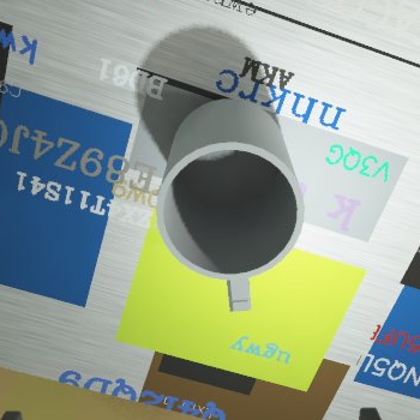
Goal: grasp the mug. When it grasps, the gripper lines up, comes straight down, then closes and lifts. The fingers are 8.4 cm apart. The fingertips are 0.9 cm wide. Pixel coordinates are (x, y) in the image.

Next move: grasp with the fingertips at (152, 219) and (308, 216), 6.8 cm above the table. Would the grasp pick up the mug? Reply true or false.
true
